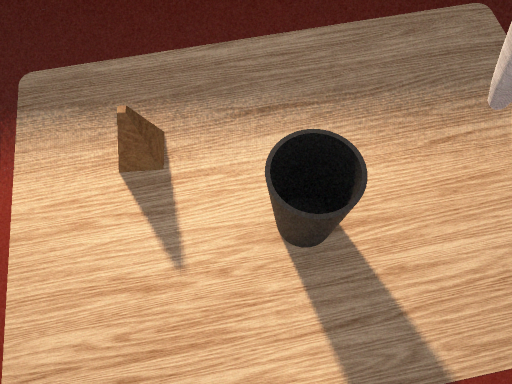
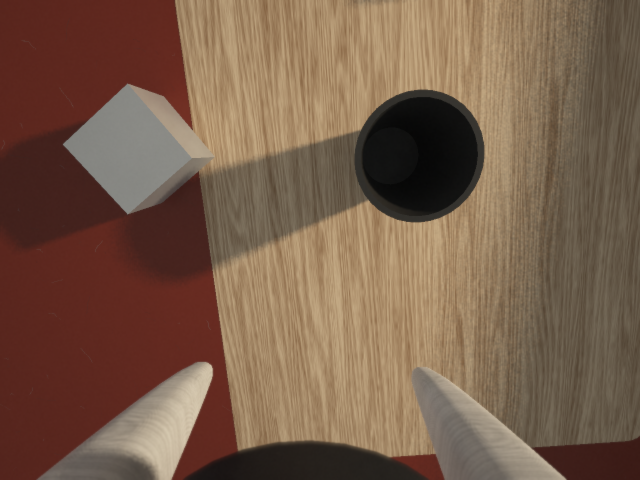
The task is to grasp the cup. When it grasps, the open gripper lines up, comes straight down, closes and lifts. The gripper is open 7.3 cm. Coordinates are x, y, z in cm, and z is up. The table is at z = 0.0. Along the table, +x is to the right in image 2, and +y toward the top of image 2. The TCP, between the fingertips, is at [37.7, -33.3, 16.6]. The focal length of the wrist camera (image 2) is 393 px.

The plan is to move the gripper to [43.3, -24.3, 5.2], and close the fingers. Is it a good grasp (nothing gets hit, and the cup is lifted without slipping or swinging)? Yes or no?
Yes

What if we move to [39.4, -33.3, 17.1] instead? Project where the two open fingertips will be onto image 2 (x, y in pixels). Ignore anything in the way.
[257, 379] and [463, 384]

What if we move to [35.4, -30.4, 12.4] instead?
[181, 265] and [343, 269]

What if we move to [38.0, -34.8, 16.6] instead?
[223, 407] and [417, 411]

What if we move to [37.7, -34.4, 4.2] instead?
[261, 286] and [368, 289]
